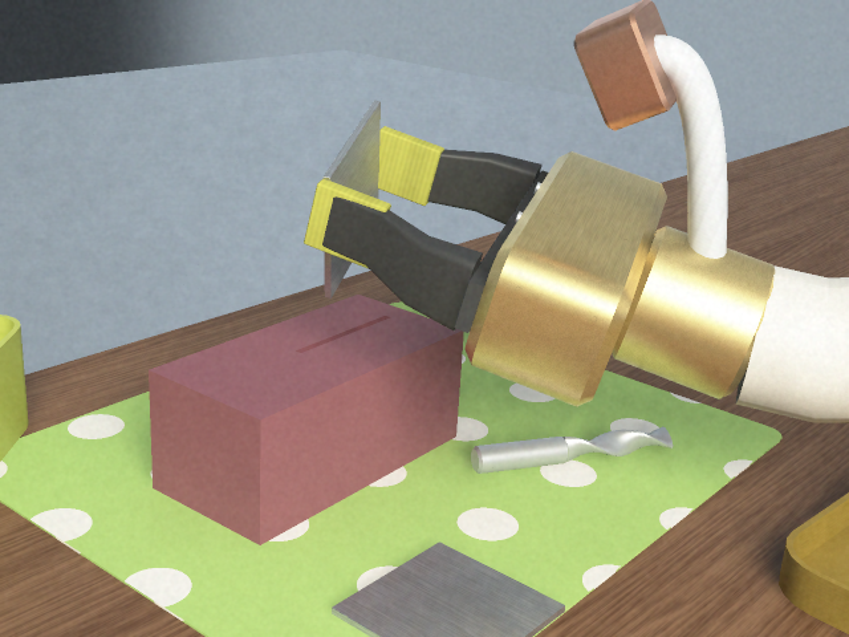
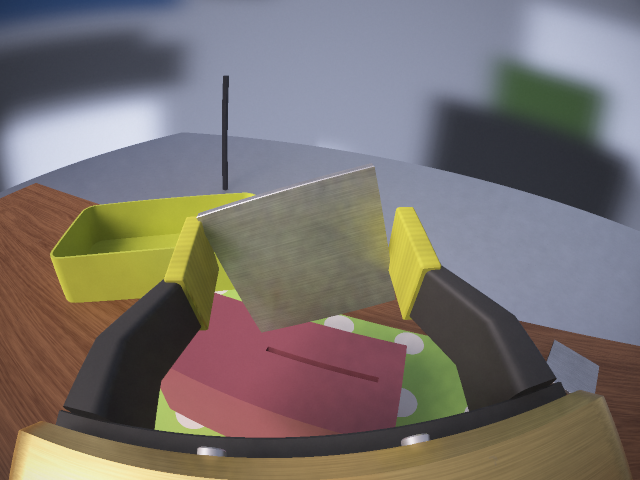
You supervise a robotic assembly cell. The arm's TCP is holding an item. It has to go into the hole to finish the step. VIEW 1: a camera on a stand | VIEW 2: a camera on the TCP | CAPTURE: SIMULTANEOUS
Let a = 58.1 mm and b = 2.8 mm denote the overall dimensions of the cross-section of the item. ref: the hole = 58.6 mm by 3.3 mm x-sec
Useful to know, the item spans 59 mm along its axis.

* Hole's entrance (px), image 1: [345, 333]
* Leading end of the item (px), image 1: [352, 256]
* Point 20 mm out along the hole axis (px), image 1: [346, 290]
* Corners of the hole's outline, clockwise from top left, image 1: [295, 350], [385, 315], [391, 317], [301, 353]
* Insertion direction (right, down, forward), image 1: [-0.05, 0.93, 0.36]
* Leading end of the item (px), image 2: [326, 315]
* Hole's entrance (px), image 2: [321, 365]
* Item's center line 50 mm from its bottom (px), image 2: [290, 214]
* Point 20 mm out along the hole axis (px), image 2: [324, 337]
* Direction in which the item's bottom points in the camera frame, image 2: [0.25, 0.79, 0.56]
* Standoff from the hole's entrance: 3.6 cm
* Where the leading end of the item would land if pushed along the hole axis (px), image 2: [319, 369]
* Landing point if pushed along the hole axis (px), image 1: [349, 335]
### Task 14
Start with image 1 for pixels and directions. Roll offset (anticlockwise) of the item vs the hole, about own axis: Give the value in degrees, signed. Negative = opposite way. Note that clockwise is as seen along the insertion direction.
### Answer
22
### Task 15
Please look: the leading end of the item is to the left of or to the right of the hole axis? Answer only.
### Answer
Right
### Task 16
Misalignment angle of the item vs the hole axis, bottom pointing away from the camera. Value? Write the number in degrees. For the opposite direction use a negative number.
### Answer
20
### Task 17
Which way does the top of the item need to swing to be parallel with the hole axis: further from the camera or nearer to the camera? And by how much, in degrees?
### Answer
Further, 20°
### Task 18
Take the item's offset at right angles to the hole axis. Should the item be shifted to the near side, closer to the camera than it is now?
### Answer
No
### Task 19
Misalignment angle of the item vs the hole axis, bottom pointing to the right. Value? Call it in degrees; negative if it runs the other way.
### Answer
1
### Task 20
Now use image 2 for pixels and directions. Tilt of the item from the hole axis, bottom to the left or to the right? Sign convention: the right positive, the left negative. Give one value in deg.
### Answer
18
